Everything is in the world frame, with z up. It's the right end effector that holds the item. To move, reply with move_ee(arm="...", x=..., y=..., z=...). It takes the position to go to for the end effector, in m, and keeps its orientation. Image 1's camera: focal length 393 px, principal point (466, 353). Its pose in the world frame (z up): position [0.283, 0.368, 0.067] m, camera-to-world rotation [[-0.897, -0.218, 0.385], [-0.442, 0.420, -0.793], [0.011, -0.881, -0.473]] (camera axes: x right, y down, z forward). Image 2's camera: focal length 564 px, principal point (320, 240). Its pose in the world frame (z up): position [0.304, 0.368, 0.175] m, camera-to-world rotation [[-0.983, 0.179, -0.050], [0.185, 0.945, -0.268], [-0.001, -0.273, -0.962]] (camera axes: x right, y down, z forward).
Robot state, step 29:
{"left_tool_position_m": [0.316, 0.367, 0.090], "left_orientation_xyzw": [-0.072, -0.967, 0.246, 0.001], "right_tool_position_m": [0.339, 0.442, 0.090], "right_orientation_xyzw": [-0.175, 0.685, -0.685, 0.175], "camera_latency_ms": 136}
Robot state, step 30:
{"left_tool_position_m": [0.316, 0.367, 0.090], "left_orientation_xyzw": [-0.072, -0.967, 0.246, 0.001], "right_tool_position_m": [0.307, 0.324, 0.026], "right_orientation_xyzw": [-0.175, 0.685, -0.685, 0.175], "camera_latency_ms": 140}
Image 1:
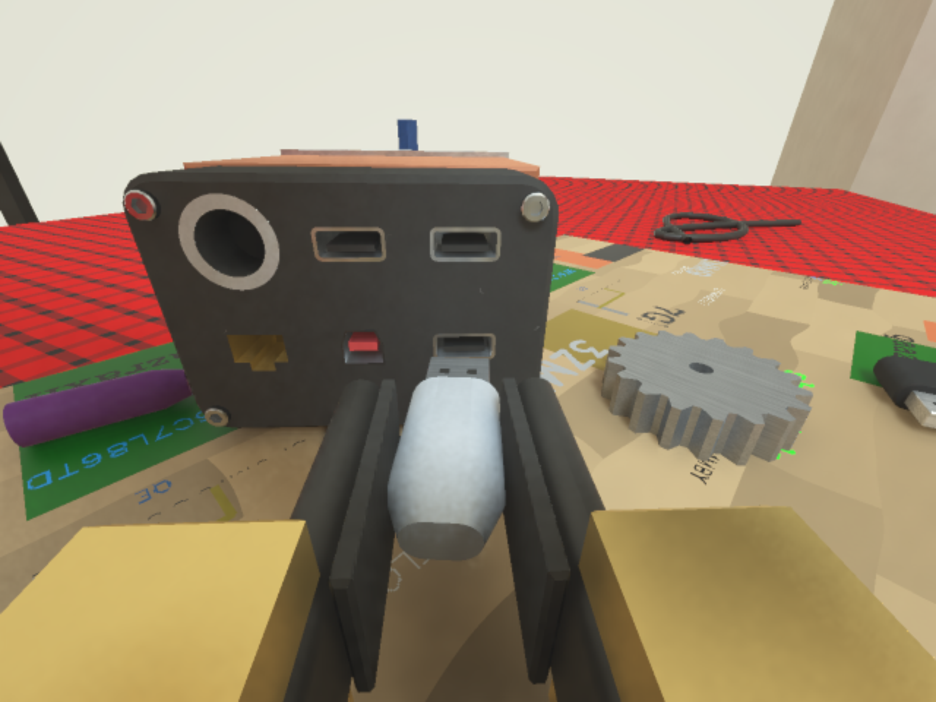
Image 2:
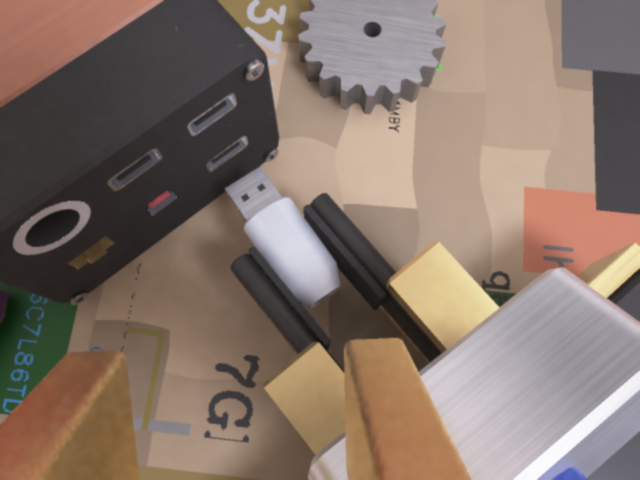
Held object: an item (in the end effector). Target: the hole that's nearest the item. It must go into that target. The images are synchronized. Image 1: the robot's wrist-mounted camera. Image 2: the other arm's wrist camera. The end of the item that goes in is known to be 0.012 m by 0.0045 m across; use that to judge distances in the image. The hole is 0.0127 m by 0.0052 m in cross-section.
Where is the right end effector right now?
[0.307, 0.324, 0.026]
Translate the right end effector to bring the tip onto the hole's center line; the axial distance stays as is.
move_ee(arm="right", x=0.306, y=0.323, z=0.026)
